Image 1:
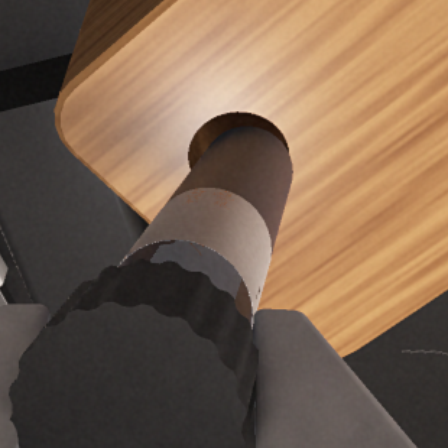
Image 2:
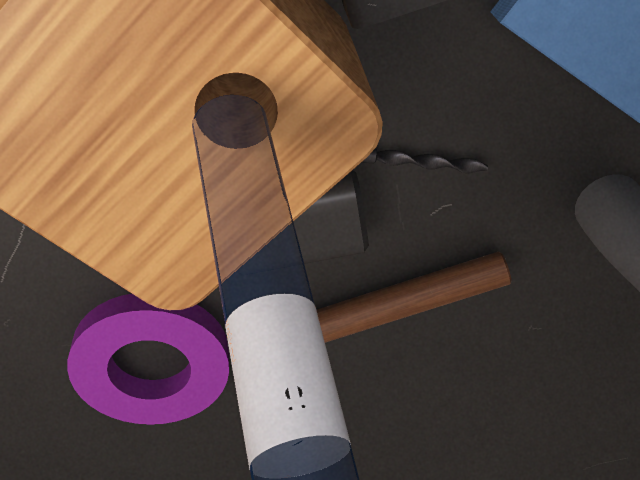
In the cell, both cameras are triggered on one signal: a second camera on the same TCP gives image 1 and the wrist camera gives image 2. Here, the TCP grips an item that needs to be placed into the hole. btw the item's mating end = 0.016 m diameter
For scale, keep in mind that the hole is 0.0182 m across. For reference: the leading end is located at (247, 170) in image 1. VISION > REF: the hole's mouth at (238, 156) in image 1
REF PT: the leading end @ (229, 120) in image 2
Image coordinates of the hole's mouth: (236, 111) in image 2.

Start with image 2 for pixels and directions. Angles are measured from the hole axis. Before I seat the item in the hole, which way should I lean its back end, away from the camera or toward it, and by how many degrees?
Toward the camera, by 18 degrees.

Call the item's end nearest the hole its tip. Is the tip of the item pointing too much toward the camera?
Yes

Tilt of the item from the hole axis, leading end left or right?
Left

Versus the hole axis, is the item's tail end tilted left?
No

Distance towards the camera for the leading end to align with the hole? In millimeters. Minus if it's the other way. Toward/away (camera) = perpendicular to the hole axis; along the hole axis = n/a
0

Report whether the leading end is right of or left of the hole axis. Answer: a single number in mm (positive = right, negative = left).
-2

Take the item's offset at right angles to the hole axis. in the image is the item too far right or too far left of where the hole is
too far left
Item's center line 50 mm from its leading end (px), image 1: (209, 247)
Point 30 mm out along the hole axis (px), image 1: (239, 252)
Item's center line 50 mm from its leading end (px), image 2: (271, 318)
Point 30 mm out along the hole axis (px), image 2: (237, 181)
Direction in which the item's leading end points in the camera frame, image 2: [-0.22, -0.79, 0.58]
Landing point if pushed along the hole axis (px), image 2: (229, 111)
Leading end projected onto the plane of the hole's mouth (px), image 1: (247, 158)

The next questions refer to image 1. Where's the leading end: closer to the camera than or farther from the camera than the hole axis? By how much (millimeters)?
0 mm

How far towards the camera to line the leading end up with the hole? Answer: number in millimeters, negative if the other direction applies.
0
